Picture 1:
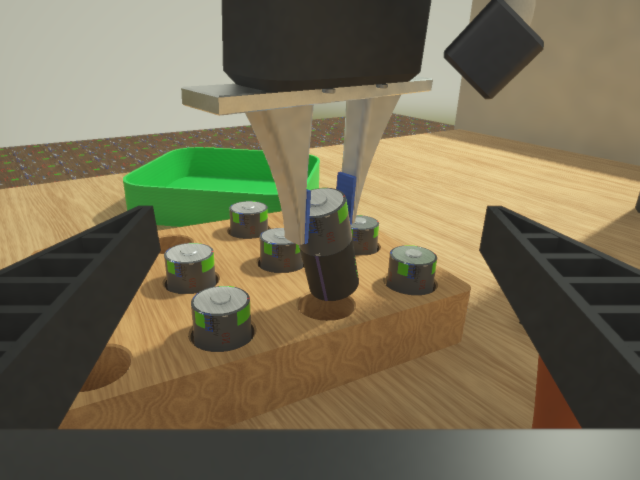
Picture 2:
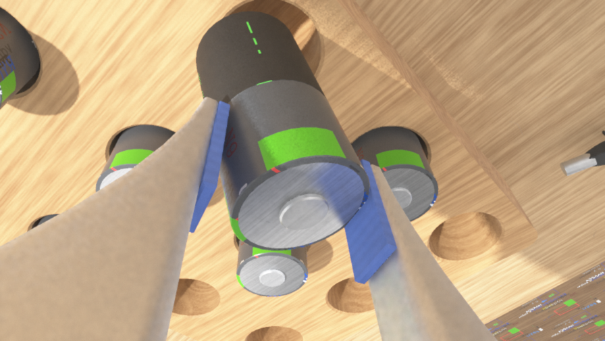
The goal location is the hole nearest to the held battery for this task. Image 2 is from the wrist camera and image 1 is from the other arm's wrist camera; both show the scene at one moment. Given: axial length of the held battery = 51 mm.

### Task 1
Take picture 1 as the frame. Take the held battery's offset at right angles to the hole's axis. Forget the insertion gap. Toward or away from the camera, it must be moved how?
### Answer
Toward the camera

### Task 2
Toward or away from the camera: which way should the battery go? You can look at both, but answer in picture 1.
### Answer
Toward the camera

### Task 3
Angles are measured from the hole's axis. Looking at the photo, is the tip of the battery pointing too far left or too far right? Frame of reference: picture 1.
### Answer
It's pointing too far right.

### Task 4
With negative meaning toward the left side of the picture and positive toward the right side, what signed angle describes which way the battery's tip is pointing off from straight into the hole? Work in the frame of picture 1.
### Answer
+11°

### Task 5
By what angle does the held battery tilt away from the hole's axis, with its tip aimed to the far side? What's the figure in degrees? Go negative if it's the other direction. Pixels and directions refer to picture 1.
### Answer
13

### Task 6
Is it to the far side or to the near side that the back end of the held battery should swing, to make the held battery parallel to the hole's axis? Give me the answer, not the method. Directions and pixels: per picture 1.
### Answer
far side
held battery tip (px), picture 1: [334, 284]
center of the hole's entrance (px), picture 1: [326, 304]
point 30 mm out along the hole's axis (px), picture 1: [328, 251]
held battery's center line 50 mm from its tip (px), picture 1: [317, 201]
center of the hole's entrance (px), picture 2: [269, 53]
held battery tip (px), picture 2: [247, 59]
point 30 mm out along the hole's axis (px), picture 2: [266, 110]
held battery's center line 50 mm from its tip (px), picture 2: [303, 209]
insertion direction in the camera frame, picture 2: [-0.04, -0.63, 0.77]
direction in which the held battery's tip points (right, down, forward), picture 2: [-0.28, -0.71, 0.65]
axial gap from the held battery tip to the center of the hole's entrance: 0.93 cm
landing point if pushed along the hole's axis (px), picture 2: [249, 44]
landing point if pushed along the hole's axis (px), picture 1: [333, 299]

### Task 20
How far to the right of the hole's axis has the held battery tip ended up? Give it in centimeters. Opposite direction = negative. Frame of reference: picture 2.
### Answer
-0.56

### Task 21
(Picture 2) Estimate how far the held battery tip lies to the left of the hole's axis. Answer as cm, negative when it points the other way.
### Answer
0.56
